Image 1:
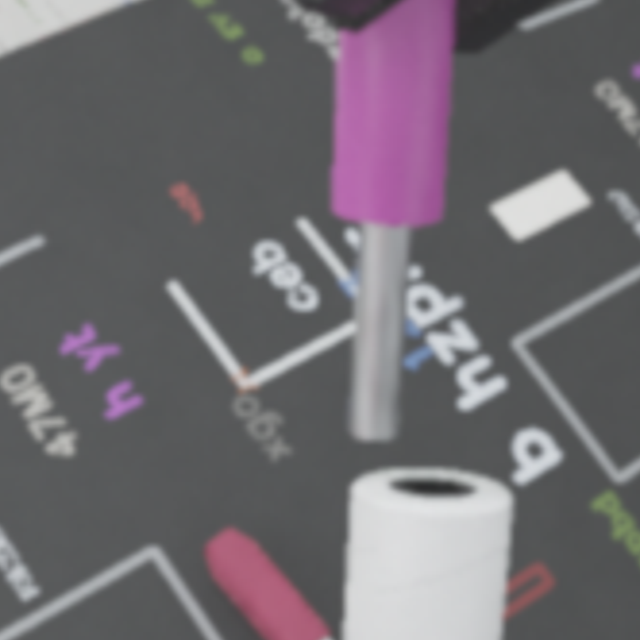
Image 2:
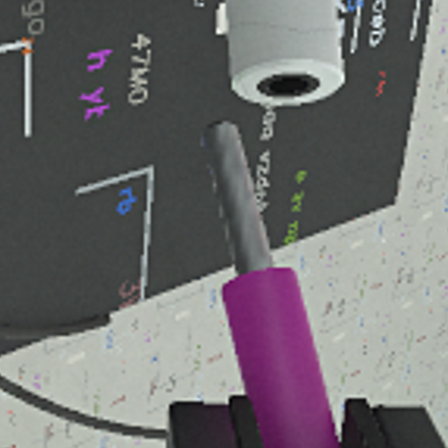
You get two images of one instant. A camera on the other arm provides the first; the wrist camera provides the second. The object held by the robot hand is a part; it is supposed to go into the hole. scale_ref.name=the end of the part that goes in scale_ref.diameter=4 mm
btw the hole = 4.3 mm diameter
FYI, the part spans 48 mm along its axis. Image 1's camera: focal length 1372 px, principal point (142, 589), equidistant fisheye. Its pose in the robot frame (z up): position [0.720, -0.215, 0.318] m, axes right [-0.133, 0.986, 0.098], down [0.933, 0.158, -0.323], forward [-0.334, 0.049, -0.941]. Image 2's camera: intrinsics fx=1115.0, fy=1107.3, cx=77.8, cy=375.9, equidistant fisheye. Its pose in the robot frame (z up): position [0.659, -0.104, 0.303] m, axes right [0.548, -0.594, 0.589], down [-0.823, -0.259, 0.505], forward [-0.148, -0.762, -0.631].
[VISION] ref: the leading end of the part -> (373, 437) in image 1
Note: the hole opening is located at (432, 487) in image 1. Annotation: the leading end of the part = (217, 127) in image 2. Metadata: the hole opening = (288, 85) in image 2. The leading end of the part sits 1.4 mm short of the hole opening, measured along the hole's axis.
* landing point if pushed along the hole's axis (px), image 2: (216, 115)
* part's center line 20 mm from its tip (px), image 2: (263, 300)

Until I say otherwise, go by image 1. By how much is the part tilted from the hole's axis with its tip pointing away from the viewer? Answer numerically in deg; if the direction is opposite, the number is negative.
11
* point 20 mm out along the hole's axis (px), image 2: (304, 276)
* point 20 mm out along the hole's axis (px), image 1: (445, 205)

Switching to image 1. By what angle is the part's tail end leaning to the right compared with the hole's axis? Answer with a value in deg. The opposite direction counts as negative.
2

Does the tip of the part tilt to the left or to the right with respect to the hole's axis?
left

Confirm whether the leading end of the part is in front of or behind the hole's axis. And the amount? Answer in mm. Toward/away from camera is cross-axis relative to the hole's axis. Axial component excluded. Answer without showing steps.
9.3 mm behind

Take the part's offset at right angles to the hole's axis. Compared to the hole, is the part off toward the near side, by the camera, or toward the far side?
Toward the far side, 9.3 mm.
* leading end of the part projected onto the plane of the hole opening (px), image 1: (372, 455)
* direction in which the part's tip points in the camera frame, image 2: [-0.19, -0.95, 0.25]
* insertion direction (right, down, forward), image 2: [-0.03, -0.99, 0.14]

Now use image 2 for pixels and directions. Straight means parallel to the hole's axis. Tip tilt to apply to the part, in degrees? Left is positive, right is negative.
-10°

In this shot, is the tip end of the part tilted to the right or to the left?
It's tilted to the left.

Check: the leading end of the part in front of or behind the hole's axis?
behind

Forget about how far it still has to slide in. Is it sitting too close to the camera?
No
